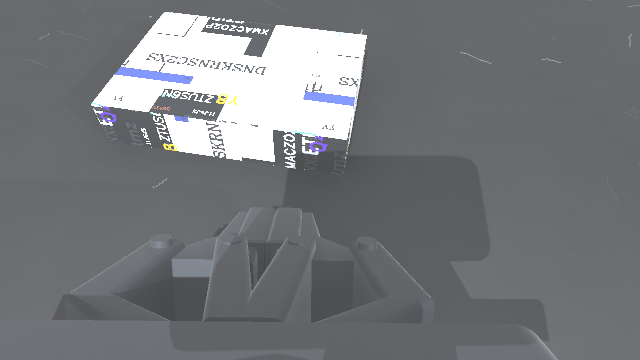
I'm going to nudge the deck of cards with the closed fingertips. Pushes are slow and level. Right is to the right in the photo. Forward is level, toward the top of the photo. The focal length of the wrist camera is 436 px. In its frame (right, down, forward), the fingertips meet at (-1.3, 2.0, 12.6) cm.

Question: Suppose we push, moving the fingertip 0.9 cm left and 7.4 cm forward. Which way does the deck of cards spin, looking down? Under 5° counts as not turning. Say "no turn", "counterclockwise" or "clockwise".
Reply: counterclockwise

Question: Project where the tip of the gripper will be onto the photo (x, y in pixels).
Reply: (265, 87)

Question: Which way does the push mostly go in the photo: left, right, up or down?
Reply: up

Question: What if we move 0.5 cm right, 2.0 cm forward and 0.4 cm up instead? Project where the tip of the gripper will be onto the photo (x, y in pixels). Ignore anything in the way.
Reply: (295, 186)

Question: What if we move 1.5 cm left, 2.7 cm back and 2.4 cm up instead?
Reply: (187, 301)
